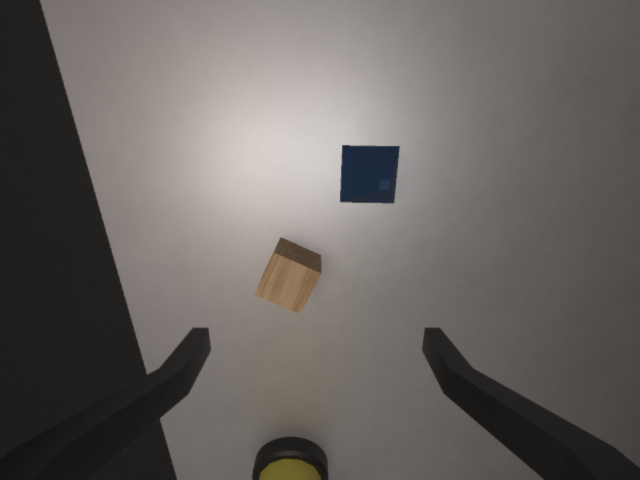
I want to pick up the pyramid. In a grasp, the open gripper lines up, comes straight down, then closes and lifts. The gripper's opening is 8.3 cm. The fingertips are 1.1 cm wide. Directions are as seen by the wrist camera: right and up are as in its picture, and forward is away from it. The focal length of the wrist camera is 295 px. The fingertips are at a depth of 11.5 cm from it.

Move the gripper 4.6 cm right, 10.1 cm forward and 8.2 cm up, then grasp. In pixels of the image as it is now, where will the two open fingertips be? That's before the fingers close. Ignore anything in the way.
(324, 180) and (437, 181)

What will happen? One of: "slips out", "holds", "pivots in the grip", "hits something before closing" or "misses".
holds
